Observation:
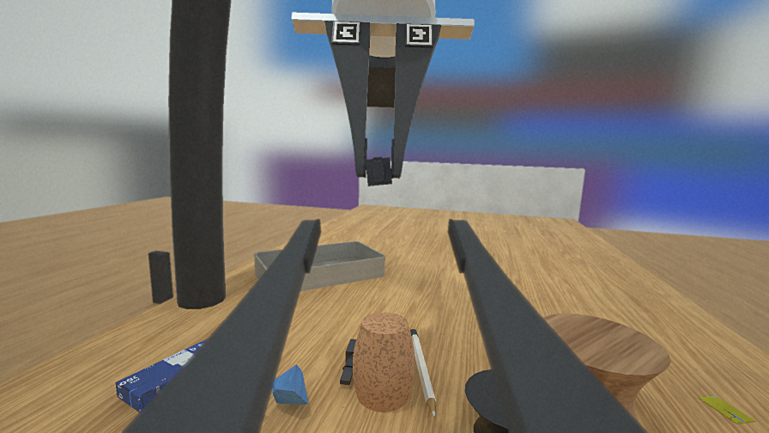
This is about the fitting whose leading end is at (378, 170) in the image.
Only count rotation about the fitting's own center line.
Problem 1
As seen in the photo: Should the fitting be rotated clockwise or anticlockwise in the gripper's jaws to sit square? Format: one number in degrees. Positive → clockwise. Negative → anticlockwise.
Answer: 7
